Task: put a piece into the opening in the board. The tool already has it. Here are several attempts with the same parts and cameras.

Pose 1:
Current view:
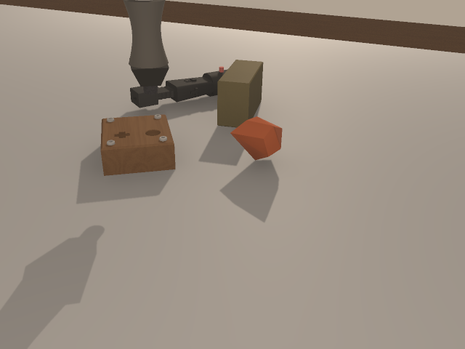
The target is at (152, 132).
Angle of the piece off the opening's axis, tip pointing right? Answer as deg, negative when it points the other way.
0
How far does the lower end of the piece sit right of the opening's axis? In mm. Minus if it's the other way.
0
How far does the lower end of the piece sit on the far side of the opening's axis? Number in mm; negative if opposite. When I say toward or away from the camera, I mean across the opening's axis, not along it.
2
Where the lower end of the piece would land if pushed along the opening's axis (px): (153, 131)

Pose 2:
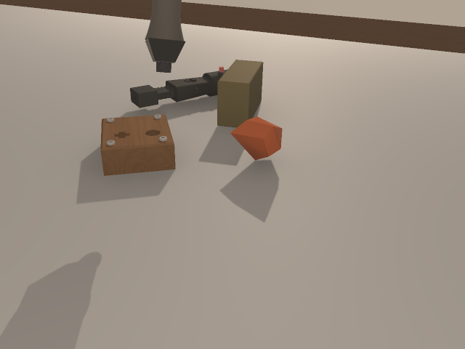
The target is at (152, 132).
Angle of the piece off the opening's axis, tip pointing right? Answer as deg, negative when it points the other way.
-6
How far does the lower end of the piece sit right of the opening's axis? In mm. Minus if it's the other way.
8
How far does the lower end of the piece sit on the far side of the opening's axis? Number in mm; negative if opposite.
2
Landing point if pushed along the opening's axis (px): (166, 130)

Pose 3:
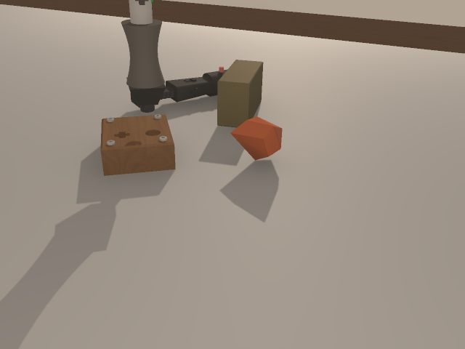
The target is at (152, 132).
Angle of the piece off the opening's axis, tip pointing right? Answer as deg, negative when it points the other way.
0
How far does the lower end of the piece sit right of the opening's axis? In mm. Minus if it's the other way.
-2
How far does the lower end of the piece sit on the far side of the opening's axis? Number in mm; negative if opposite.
6
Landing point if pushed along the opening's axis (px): (149, 128)

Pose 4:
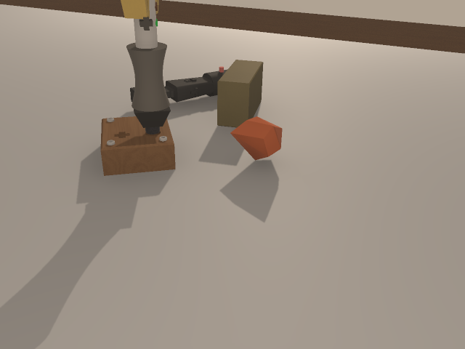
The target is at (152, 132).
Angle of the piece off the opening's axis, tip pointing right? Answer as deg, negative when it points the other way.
0
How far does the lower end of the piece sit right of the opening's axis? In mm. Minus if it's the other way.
0
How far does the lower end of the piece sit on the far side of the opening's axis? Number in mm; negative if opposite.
0
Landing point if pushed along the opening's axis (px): (152, 132)

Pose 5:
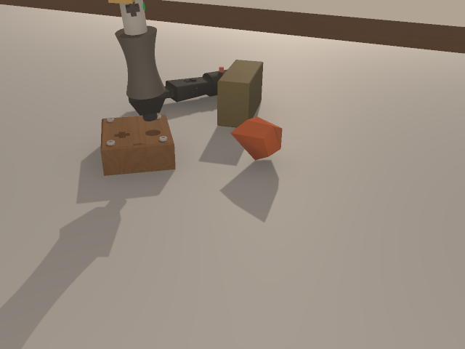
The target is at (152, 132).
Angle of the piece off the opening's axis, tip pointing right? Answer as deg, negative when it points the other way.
5
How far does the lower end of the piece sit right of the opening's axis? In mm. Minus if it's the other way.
-1
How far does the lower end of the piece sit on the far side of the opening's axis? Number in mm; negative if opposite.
-1
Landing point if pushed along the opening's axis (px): (151, 133)
